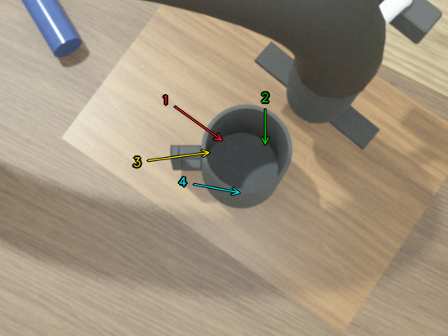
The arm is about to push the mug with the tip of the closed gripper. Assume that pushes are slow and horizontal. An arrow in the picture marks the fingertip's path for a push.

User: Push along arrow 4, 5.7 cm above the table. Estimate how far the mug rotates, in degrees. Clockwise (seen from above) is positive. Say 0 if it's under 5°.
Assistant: -28
